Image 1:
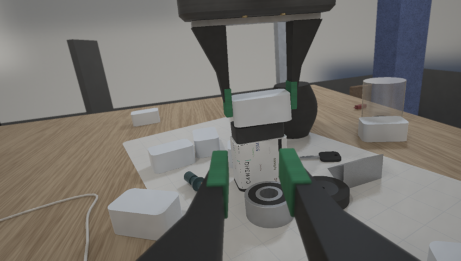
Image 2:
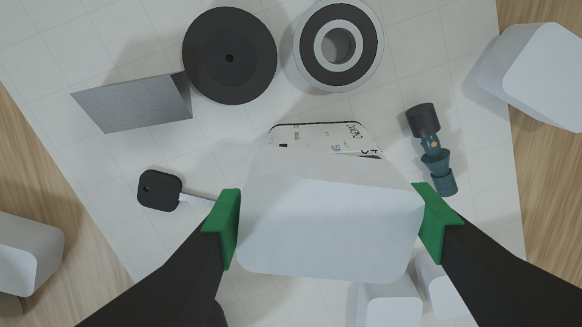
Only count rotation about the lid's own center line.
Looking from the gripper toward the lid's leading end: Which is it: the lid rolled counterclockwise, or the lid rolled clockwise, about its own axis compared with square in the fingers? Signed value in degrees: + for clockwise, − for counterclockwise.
11
